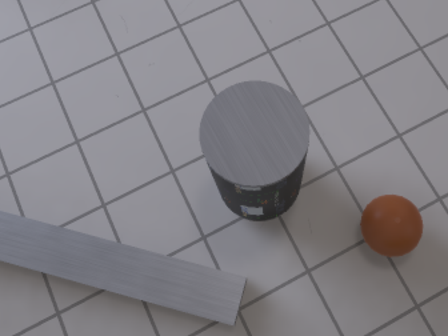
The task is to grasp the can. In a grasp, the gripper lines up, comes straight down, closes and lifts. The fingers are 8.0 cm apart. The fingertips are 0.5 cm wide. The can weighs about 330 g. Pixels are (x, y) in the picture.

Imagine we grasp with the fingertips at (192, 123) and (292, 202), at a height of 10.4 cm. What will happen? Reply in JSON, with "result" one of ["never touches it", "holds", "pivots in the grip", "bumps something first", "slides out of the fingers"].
{"result": "holds"}
